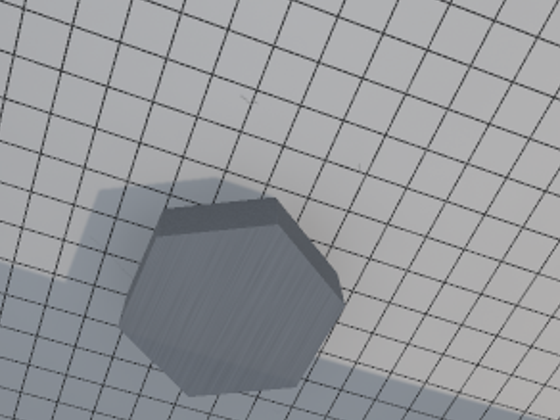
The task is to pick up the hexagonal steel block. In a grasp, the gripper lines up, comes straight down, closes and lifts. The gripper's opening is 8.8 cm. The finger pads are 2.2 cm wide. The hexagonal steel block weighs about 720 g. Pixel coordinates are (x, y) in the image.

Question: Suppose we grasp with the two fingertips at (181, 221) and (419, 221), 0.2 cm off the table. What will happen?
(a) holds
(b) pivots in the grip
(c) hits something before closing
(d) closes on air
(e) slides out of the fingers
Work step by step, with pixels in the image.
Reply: Way in: a finger hits the hexagonal steel block at (161, 235).
Answer: c
